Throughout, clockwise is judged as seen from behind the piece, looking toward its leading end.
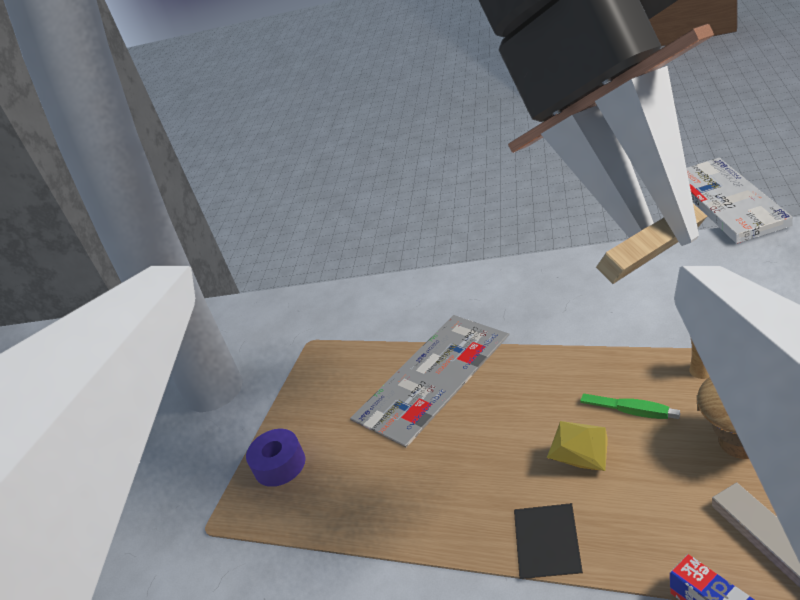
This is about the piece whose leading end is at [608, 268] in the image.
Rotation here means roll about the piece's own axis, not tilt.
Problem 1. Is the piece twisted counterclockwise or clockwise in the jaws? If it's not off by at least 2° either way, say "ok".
Clockwise
